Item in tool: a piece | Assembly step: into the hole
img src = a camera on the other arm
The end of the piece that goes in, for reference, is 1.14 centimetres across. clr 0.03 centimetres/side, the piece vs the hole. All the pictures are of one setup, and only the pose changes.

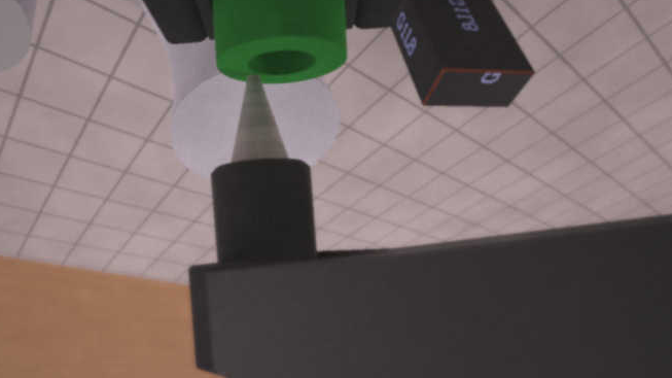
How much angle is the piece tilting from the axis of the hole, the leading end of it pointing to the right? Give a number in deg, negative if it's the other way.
-1.0
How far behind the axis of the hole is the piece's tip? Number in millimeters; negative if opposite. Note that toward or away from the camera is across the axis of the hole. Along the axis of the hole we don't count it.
5
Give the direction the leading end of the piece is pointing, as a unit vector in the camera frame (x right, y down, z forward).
[-0.08, -1.00, -0.01]

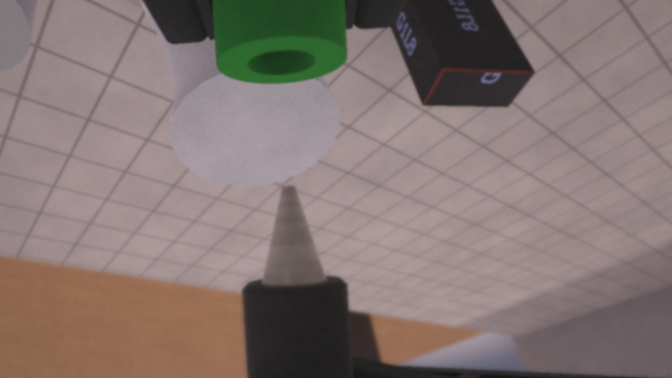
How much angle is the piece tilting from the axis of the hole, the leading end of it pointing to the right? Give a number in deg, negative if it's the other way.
0.0
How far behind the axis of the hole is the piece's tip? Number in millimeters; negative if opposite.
0
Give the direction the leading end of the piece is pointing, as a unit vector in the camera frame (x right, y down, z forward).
[-0.06, -1.00, -0.03]

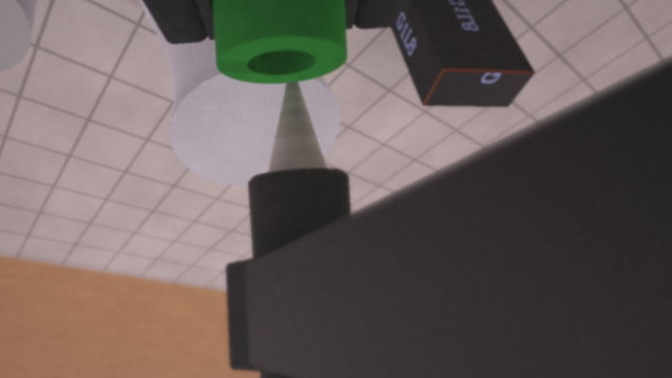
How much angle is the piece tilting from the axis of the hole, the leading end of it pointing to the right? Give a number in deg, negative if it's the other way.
-0.2
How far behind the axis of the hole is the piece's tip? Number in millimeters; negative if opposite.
4
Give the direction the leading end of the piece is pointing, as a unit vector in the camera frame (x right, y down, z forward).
[-0.06, -1.00, -0.02]

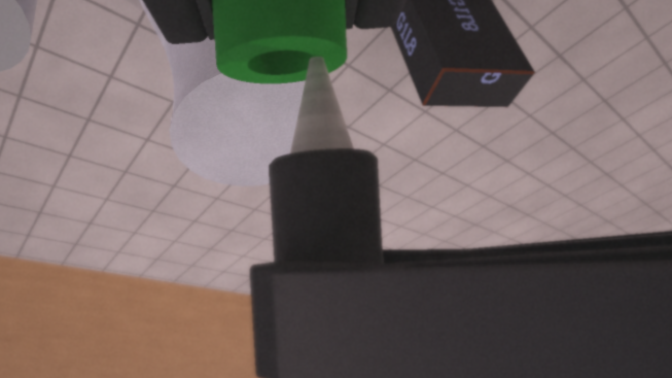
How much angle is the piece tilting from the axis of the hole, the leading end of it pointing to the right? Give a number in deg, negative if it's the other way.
0.0
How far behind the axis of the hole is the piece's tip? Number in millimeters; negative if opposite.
-1
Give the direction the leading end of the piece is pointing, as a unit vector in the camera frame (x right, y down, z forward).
[-0.06, -1.00, -0.03]

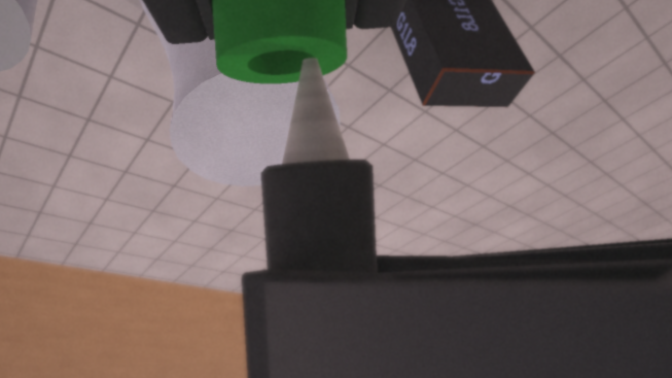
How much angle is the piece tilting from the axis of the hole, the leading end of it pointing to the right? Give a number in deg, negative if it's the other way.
0.0
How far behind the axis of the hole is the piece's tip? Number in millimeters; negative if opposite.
-5
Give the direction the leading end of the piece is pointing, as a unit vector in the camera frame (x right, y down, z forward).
[-0.06, -0.99, -0.11]

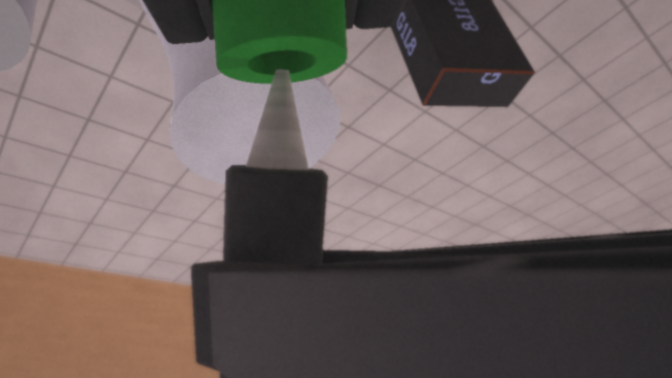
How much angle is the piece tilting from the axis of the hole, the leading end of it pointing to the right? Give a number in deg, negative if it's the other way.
6.6
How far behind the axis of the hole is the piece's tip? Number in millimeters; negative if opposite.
0
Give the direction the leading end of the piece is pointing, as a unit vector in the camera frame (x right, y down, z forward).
[0.05, -0.98, -0.19]

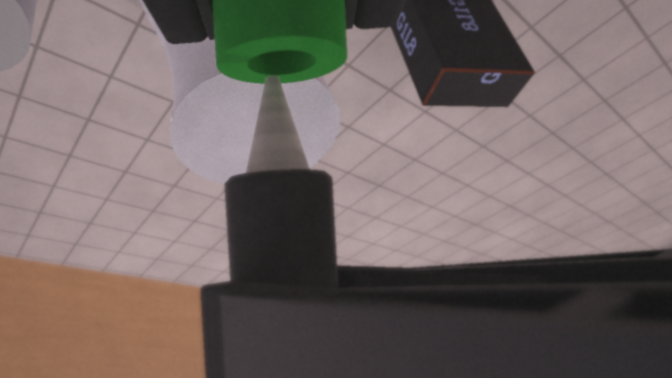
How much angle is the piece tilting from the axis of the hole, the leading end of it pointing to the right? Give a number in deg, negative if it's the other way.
0.0
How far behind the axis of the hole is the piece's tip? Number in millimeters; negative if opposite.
-1
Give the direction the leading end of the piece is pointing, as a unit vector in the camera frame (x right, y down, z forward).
[-0.06, -1.00, -0.03]

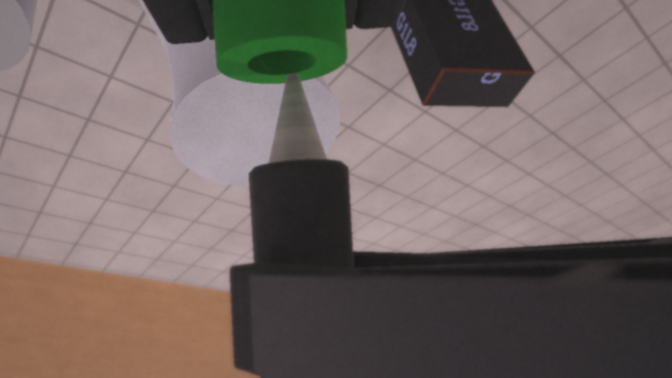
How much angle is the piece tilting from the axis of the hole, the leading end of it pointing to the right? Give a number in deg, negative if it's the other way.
0.0
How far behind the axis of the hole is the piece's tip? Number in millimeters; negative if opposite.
5
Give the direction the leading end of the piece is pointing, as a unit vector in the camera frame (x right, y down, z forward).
[-0.06, -1.00, -0.03]
